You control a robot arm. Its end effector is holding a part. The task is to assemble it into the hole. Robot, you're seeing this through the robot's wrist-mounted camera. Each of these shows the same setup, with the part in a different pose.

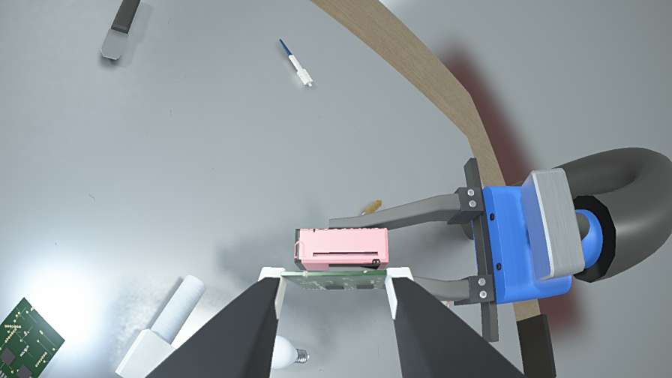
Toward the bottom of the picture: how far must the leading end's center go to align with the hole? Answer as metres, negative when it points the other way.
-0.0226
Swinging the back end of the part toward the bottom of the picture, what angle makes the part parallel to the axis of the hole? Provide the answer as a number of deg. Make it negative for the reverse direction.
0
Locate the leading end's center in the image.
[343, 287]

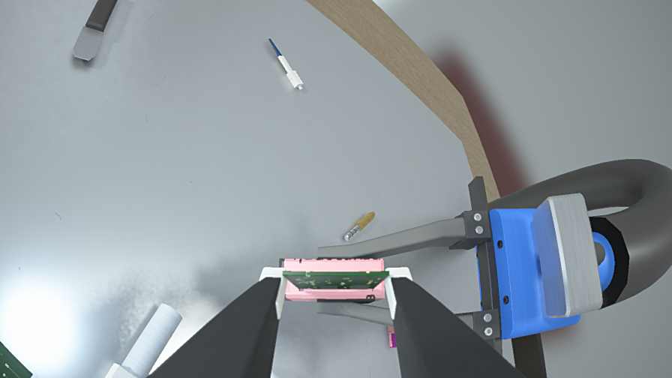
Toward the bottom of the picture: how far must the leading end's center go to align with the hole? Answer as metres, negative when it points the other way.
0.0000
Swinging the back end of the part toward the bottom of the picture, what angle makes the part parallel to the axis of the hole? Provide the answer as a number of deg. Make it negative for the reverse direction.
0
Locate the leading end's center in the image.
[336, 287]
